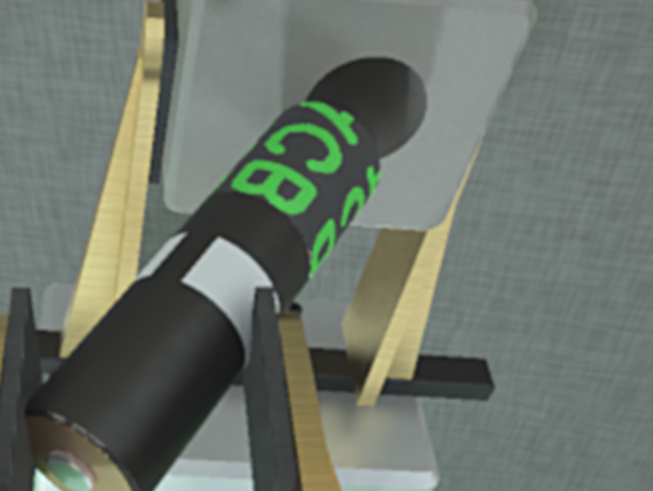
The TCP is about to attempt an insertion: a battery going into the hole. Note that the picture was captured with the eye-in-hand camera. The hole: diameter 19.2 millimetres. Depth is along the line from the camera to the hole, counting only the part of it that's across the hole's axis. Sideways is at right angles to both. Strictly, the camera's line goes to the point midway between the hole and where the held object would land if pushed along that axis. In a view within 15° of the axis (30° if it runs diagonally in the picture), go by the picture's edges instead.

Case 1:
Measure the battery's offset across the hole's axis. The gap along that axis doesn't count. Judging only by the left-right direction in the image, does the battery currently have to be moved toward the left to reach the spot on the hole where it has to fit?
No
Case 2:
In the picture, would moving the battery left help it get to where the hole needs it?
No
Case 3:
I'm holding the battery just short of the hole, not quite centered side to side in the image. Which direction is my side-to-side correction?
Rightward.
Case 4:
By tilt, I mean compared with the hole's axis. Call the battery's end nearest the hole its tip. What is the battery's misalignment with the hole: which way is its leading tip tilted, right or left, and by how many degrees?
Right, 32.0 degrees
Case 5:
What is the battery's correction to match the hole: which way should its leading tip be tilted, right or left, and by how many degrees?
Left, 32.0 degrees
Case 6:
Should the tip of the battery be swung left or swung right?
It should be swung left.
